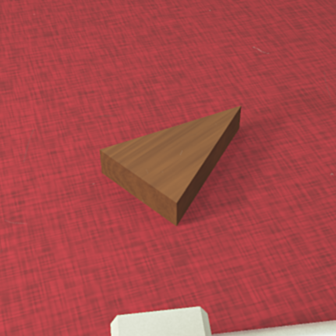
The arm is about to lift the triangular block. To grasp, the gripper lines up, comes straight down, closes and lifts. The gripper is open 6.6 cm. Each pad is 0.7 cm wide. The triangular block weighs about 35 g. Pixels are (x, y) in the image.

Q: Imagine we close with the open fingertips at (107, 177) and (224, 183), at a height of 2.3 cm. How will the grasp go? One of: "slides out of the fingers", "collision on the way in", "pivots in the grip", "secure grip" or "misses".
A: misses
